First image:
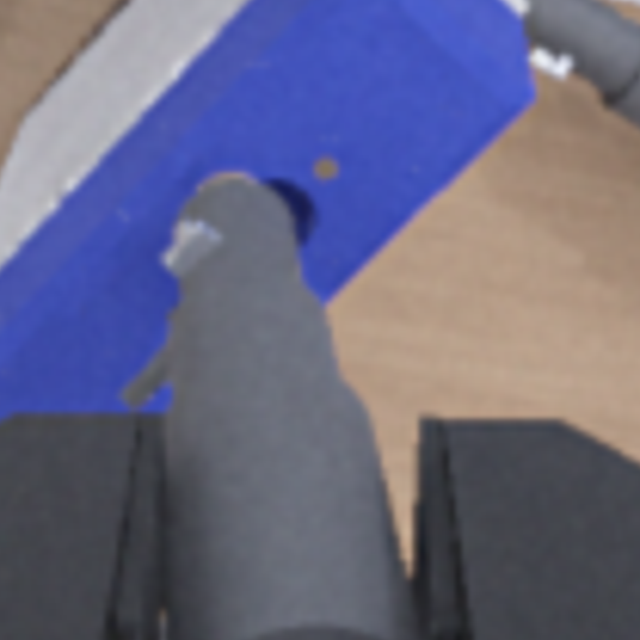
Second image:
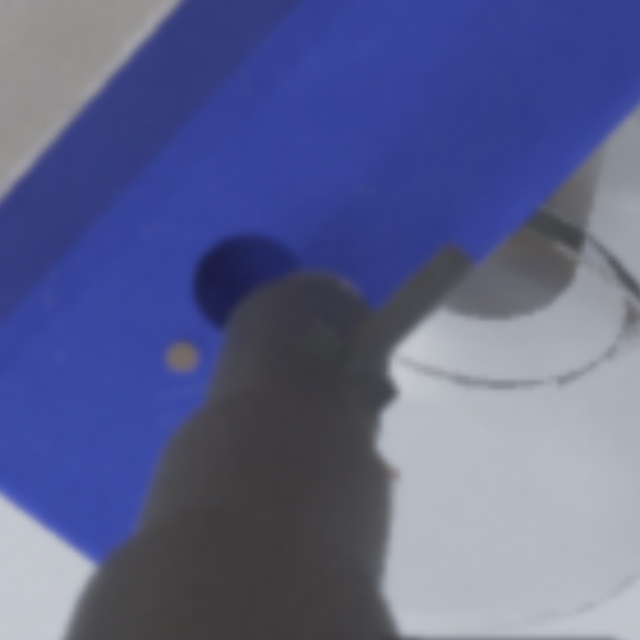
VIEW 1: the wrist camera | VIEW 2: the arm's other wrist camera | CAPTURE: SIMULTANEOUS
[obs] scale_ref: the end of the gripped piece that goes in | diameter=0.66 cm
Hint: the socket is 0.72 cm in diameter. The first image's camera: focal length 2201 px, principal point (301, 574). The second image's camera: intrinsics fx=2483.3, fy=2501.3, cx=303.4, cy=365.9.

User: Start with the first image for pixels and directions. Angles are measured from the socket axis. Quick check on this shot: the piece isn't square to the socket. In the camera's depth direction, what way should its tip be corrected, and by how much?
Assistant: Away from the camera, 3°
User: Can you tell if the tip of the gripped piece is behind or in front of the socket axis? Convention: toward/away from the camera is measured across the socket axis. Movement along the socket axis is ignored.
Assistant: in front
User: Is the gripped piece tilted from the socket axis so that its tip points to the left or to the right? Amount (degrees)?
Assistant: 7° left
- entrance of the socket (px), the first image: (276, 217)
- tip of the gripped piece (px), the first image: (229, 205)
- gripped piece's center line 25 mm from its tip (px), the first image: (249, 339)
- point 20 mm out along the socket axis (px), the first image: (267, 307)
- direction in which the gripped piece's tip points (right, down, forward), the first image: [-0.09, -0.56, 0.82]
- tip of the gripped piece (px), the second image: (315, 317)
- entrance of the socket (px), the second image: (248, 286)
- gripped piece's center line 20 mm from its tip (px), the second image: (282, 456)
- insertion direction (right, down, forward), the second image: [-0.03, -0.46, 0.89]
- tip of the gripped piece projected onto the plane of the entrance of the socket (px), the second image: (314, 308)
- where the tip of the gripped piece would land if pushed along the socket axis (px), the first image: (230, 199)
